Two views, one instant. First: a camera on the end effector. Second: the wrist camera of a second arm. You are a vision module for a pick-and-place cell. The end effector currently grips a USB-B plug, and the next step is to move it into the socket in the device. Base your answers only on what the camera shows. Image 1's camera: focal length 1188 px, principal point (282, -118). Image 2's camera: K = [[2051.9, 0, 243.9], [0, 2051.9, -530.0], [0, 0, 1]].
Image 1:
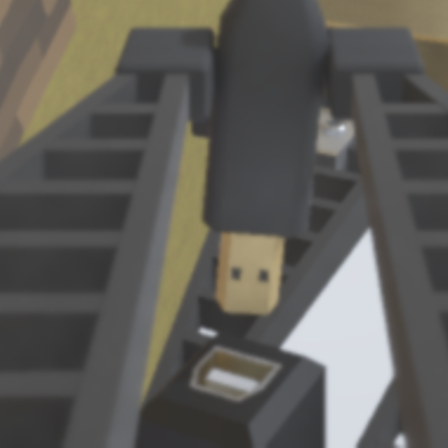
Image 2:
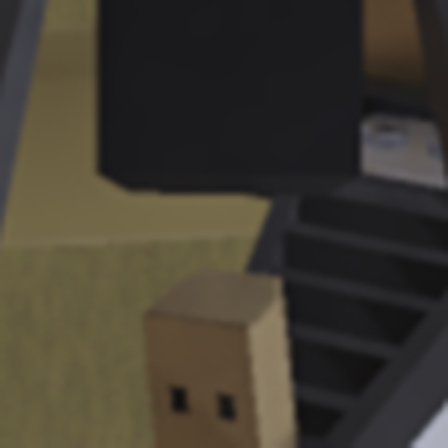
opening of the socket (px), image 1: (231, 374)
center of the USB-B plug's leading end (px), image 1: (246, 298)
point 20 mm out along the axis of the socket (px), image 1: (230, 230)
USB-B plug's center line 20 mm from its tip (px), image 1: (260, 158)
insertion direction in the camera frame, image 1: [0.00, 0.98, 0.18]
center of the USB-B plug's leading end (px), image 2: (219, 294)
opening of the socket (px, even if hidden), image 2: (225, 148)
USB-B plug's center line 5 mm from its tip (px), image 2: (226, 366)
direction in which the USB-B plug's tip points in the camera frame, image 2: [-0.10, -0.99, -0.05]
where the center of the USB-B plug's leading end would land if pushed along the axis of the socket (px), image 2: (220, 175)
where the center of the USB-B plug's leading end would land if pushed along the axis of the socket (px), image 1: (246, 354)
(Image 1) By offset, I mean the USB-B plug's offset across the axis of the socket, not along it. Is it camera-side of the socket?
No.
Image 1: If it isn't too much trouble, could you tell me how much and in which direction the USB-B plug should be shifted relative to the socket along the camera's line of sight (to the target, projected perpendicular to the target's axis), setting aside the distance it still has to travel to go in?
4.4 mm toward the camera
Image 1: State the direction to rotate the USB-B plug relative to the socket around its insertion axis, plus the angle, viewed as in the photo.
clockwise, 27°
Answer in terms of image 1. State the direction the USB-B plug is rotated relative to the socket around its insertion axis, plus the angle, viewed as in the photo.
counterclockwise, 27°
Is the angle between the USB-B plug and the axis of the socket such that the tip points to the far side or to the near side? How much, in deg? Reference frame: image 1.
3° to the far side
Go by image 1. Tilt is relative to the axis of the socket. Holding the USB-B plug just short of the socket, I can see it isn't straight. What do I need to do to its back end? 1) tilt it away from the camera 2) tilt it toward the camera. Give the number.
1
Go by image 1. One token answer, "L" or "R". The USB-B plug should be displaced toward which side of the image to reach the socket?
L
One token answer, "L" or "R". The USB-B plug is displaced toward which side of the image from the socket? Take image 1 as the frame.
R
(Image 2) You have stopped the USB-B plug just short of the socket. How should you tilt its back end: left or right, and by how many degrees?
Left, 6°
